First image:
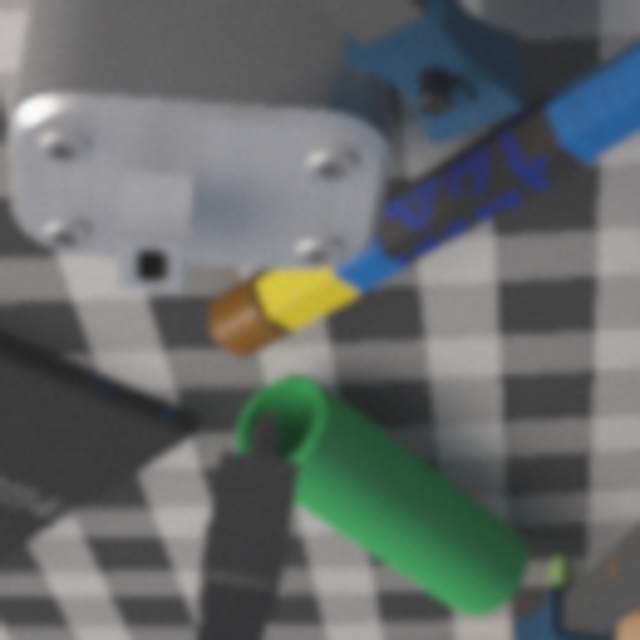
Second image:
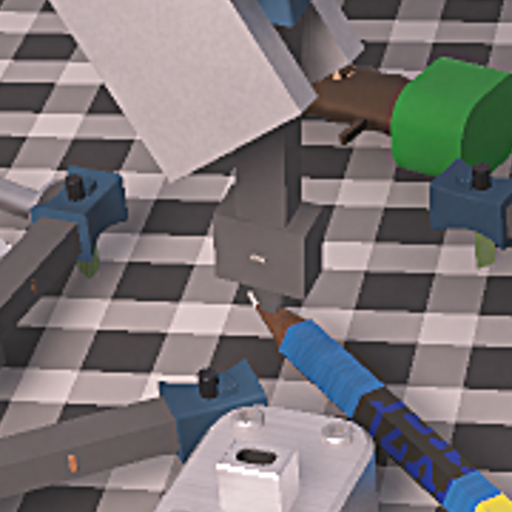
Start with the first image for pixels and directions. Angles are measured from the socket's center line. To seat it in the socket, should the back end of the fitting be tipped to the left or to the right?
right
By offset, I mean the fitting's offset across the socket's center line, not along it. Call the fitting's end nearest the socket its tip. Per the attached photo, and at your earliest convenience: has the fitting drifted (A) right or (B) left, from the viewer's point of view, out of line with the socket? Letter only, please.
A
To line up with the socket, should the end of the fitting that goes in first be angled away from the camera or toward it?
away
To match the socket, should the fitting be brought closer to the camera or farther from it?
Farther
